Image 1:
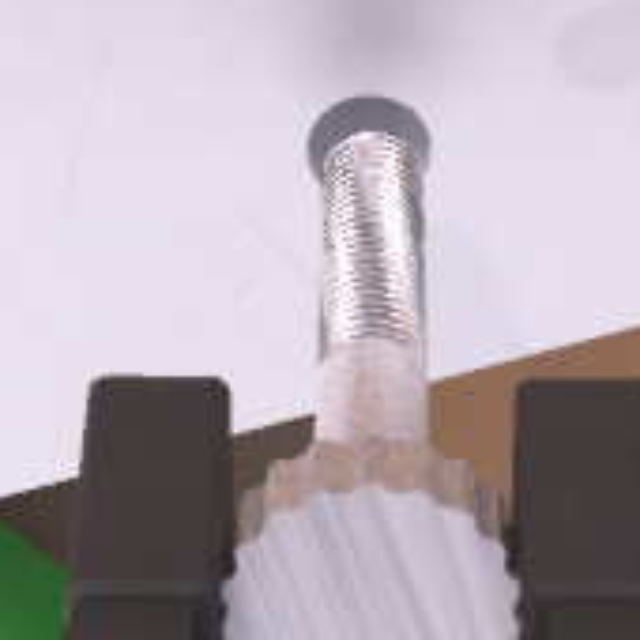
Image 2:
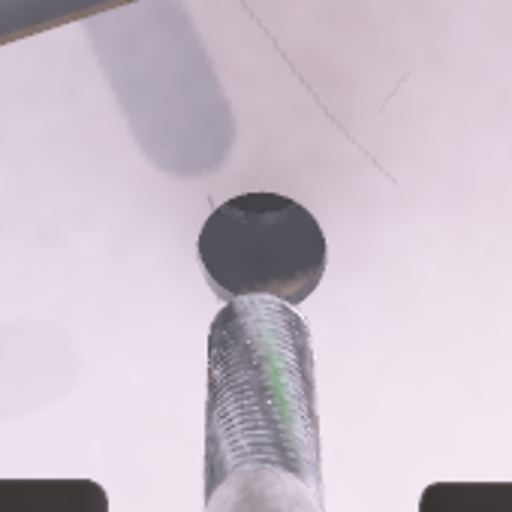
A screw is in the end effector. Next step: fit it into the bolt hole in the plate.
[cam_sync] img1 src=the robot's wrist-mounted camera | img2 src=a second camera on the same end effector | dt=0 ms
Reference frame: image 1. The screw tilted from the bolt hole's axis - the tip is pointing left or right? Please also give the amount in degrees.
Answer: 0°

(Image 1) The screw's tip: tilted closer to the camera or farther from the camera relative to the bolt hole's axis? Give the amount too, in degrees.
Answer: 0°

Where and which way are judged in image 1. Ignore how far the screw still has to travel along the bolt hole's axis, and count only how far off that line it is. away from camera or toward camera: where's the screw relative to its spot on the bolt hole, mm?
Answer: toward camera, 2 mm

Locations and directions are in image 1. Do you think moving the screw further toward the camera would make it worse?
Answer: Yes

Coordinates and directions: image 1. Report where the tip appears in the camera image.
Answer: [373, 174]

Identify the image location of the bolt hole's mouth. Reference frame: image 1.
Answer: [369, 150]

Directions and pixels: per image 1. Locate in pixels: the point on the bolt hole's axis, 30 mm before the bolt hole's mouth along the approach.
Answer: [366, 426]

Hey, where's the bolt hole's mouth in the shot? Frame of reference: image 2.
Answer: [261, 253]

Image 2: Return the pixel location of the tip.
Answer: [260, 340]

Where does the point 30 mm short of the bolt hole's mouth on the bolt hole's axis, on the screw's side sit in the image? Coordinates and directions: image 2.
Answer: [269, 480]

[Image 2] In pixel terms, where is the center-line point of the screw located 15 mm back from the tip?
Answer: [262, 456]

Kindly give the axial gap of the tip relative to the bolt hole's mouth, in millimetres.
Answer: 7

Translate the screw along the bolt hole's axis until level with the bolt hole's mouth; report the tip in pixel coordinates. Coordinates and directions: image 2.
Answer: [258, 291]

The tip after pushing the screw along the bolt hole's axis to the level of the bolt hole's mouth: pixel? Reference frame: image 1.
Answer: [373, 115]

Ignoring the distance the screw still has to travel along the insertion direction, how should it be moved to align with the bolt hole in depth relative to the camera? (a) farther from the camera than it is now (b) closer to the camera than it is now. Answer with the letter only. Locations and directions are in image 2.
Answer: b
